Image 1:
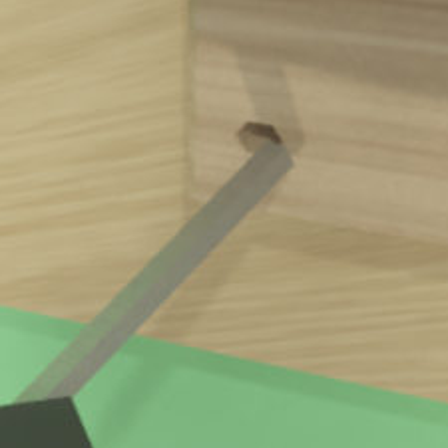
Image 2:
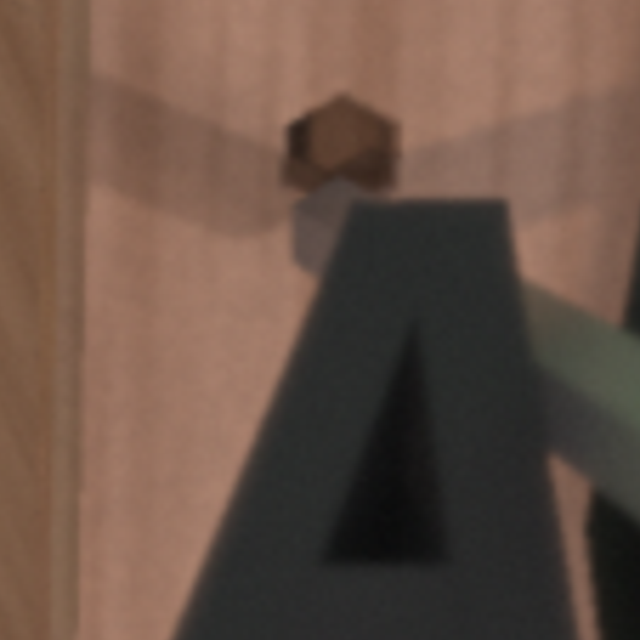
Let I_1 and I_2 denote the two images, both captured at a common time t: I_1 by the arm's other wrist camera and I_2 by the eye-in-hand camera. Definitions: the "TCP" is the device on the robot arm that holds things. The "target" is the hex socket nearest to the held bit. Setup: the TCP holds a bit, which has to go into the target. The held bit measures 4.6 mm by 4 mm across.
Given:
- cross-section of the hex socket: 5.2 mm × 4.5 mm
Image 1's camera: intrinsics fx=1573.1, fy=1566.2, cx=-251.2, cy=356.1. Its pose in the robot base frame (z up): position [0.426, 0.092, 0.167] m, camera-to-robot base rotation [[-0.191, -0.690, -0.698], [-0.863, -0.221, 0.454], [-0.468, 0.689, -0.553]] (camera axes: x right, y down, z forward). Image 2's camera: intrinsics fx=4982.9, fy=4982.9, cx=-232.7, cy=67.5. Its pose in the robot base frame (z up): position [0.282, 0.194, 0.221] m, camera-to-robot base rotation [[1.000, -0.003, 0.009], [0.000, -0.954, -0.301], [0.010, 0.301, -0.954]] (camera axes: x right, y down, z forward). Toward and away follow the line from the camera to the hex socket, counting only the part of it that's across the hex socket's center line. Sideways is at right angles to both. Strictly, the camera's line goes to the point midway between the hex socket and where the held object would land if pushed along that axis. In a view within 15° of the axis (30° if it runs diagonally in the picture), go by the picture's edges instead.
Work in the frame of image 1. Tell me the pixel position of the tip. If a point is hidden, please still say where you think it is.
(276, 156)
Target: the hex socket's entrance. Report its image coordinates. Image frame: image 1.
(258, 140)
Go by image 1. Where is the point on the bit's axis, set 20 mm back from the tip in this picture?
(176, 261)
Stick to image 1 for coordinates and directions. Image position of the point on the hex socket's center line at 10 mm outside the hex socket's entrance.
(232, 196)
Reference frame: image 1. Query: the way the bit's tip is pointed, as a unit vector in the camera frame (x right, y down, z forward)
[0.67, -0.61, 0.42]
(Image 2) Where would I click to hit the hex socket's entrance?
(339, 156)
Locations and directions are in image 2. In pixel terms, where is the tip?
(338, 231)
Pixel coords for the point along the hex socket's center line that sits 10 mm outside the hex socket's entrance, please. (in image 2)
(369, 236)
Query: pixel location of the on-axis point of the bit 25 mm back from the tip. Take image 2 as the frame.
(423, 285)
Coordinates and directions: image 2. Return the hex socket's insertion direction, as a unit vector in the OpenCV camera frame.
[-0.01, -0.30, 0.95]
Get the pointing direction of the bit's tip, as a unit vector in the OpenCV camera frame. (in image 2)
[-0.01, -0.05, 1.00]
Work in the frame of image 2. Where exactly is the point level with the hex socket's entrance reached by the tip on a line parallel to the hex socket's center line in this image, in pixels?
(332, 215)
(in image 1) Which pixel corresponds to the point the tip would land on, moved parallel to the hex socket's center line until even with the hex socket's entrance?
(282, 145)
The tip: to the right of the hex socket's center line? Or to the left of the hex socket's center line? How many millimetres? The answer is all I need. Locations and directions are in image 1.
3 mm right
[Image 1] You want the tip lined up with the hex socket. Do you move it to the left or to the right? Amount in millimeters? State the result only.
3 mm left
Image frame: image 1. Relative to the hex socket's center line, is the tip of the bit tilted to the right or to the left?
Right
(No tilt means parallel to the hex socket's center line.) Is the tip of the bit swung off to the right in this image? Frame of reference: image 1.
Yes.
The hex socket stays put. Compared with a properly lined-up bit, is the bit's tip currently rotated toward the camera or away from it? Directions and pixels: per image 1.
The tip is rotated 4° toward the camera.
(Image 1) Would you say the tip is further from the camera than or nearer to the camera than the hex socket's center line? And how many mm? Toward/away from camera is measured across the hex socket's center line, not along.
1 mm nearer
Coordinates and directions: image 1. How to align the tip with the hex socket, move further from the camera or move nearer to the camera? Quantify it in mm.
1 mm further
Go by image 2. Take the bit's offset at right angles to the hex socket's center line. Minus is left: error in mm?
-1 mm
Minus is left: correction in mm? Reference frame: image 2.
1 mm
